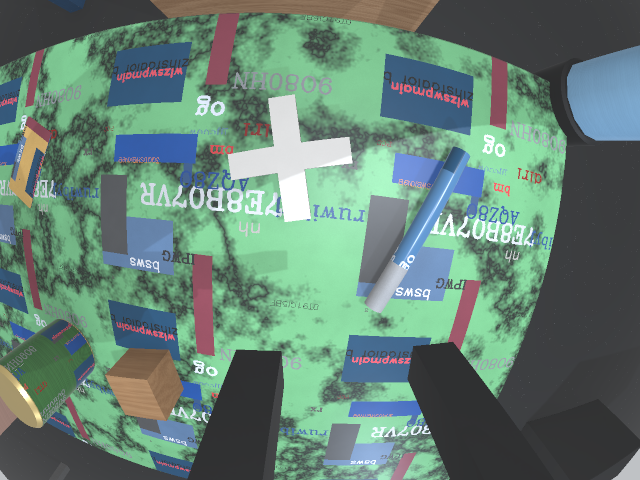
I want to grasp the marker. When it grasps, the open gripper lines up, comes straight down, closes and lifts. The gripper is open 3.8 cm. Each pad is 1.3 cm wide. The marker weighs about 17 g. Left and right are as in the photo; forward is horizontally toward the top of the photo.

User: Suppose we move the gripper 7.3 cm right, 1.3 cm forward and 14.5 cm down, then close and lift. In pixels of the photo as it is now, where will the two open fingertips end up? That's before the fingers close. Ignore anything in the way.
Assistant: [396, 229] and [441, 229]

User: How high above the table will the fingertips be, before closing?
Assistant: 0.3 cm

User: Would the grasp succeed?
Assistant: Yes
